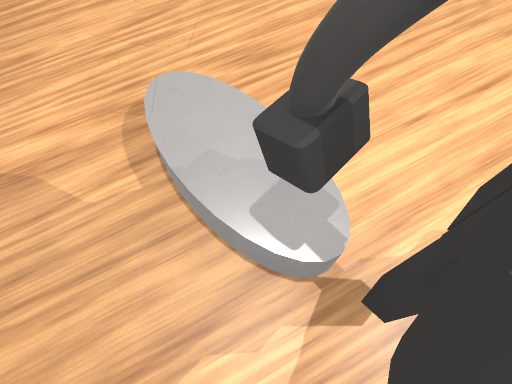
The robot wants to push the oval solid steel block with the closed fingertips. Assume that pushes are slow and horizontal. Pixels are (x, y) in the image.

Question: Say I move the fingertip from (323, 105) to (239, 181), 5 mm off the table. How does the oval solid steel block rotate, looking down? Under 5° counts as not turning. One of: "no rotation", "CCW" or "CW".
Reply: no rotation
